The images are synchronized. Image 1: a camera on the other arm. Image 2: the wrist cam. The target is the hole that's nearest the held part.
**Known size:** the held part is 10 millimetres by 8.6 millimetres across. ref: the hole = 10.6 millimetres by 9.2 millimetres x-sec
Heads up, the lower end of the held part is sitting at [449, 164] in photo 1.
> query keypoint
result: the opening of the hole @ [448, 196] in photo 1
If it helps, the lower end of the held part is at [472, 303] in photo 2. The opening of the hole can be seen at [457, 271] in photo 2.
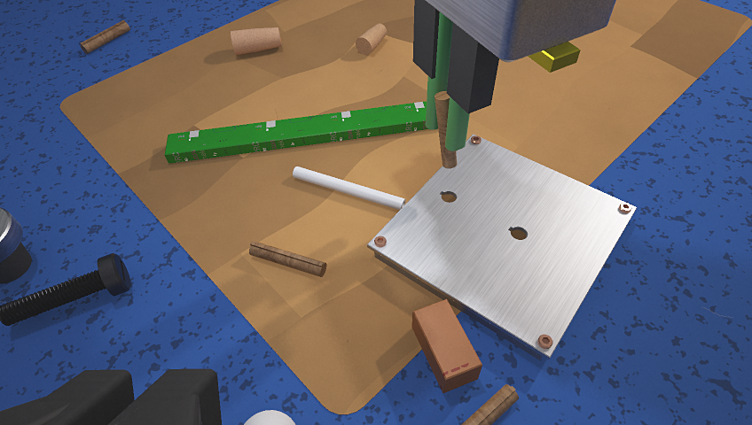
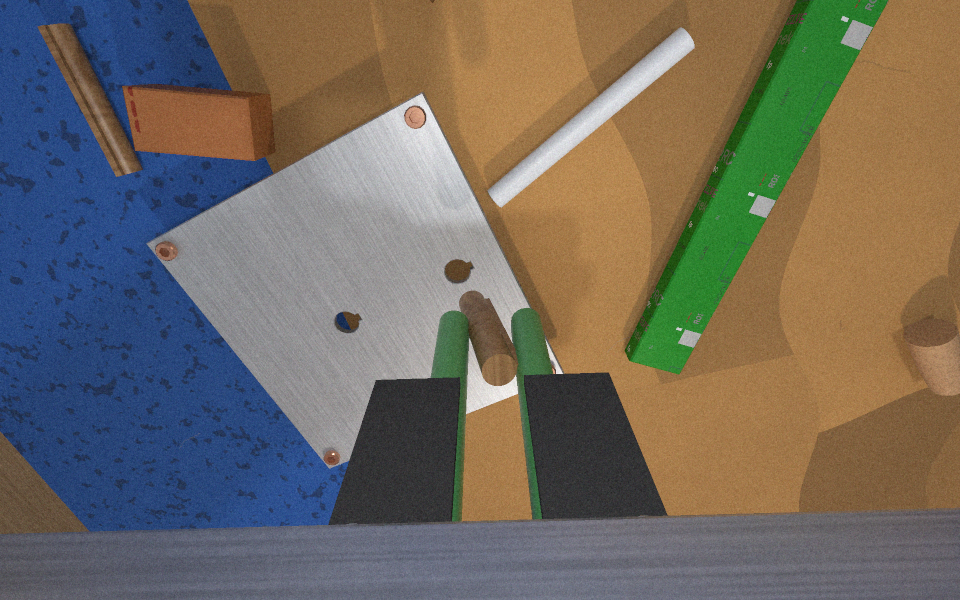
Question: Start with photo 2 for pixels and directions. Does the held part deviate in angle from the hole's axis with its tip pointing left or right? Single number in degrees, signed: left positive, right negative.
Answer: 9
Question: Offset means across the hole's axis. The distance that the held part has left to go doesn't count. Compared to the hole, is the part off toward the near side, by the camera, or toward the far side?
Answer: Toward the far side, 1.4 mm.
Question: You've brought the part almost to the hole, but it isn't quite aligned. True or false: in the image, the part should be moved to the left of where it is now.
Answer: True
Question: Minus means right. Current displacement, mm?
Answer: -6.0 mm
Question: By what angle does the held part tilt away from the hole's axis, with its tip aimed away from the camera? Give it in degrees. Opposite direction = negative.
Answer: 6
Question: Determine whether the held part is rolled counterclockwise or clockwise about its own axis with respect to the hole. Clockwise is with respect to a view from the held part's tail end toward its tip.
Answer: clockwise
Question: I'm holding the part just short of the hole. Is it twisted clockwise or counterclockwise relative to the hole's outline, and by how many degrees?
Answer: Clockwise, 24 degrees.
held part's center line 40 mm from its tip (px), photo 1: [443, 105]
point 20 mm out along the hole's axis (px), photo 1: [451, 173]
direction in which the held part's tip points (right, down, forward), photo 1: [0.18, 0.71, 0.69]
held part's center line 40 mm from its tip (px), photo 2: [495, 359]
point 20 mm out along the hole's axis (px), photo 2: [454, 295]
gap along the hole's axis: 21.9 mm
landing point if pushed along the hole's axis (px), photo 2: [473, 276]
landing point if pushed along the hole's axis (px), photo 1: [446, 189]
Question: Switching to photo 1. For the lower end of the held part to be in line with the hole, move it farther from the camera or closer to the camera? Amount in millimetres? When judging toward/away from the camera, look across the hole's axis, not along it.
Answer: closer, 5.8 mm
